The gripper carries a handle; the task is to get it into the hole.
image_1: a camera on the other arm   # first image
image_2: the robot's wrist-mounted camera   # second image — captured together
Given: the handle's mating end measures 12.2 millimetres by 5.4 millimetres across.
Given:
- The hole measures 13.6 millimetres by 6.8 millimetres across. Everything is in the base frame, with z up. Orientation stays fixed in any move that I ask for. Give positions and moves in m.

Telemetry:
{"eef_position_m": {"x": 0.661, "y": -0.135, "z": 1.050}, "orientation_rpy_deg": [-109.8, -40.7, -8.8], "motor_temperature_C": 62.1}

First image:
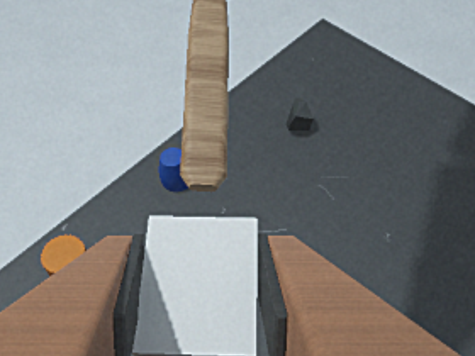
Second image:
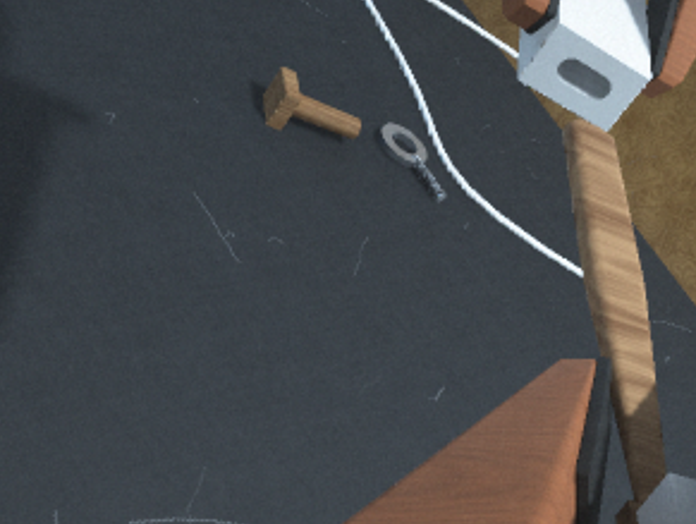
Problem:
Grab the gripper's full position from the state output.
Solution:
{"x": 0.661, "y": -0.135, "z": 1.050}
